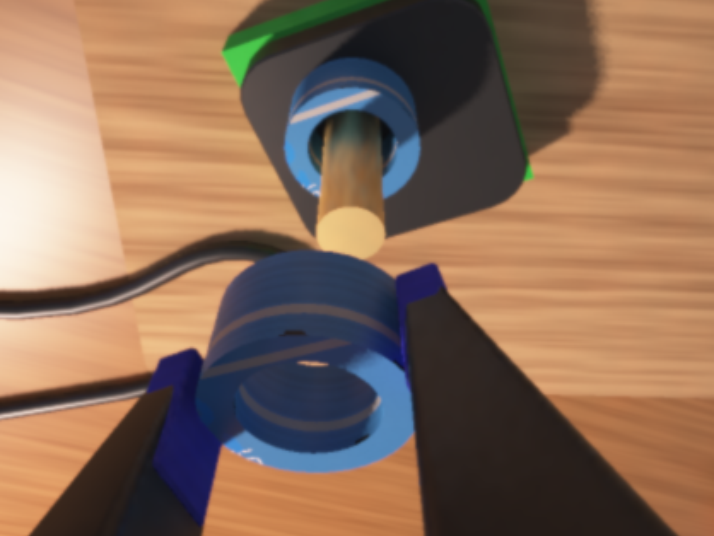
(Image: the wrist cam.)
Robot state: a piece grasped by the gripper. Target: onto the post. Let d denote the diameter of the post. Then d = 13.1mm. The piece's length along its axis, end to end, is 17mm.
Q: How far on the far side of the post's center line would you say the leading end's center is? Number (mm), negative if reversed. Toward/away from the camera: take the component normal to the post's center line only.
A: -2.5
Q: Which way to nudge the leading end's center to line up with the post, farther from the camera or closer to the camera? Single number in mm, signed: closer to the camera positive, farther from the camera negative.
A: -2.5
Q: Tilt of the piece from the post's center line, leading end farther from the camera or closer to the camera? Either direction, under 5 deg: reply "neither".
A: neither
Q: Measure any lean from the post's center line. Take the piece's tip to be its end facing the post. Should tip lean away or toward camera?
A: away
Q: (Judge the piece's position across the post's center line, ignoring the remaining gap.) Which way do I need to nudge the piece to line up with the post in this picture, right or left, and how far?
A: Right, 4.9 mm
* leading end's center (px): (318, 322)
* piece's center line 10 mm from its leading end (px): (312, 373)
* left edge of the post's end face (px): (316, 233)
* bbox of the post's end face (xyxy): [316, 207, 384, 261]
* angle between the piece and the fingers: 11 deg
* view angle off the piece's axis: 47 deg
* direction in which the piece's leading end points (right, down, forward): [0.00, -0.62, 0.79]
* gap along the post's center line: 26.5 mm
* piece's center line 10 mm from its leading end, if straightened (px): (315, 371)
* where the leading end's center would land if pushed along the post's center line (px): (325, 223)
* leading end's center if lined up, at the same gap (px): (348, 335)
